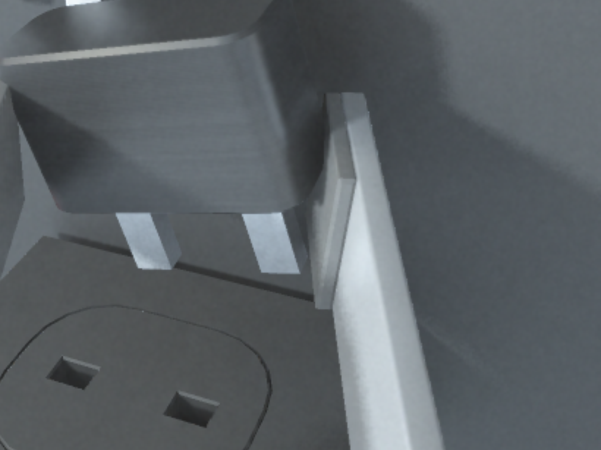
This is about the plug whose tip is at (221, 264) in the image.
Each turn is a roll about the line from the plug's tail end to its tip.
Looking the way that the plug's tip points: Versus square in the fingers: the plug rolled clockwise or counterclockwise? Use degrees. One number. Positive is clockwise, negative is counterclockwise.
+22
